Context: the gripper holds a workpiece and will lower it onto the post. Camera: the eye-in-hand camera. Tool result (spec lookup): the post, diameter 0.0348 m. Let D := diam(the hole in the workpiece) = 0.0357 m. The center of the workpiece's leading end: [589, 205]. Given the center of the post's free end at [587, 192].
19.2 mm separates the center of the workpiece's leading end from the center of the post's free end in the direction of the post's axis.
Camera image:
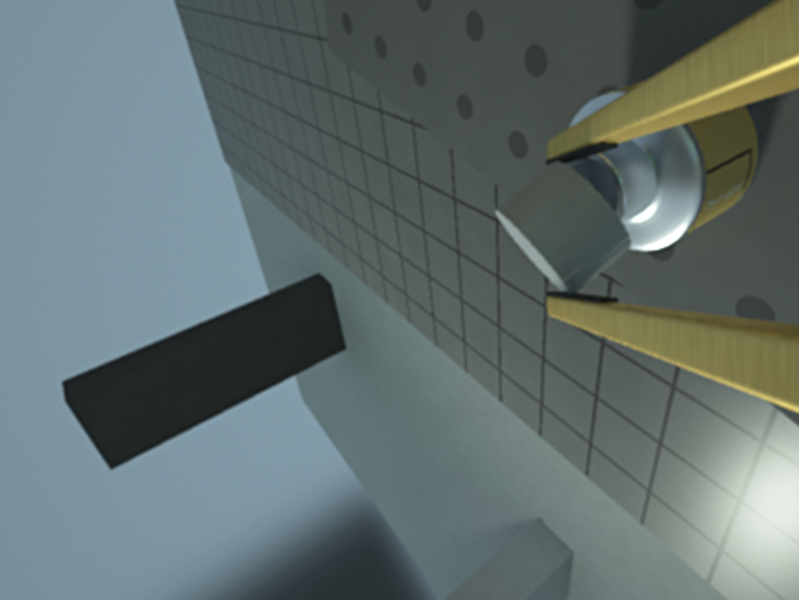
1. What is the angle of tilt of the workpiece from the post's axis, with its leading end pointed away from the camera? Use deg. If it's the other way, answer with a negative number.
-31

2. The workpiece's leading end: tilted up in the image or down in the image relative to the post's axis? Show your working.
Leading end at [589, 205]
20 mm back along its center line: [544, 243]
If it were straight, that would be at [548, 225]
The difference has a component of 15.7 px down in the image
At about 3.01 px/mm, that's 15.7 / 3.01 = 5.2 mm
Its rear end leans asin(5.2 / 20) = 15° that way, so its leading end points up in the image
Final answer: Up

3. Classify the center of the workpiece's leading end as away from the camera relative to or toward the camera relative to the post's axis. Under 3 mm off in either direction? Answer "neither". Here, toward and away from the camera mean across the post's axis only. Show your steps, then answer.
Leading end at [589, 205], post at [587, 192]
Gap along the axis ≈ 19.2 mm
Pushed straight on, it lands at [625, 187]
Its miss has a component of 36.3 px toward the camera
Scale that way ≈ 2.06 px/mm
Offset = 36.3 / 2.06 = 17.6 mm
Final answer: Toward

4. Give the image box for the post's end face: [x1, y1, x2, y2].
[555, 150, 623, 232]

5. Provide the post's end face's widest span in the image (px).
86 px

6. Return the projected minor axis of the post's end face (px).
63 px

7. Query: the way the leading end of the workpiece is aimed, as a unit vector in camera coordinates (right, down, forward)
[0.76, -0.65, -0.04]

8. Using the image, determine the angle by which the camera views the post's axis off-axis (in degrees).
45 deg
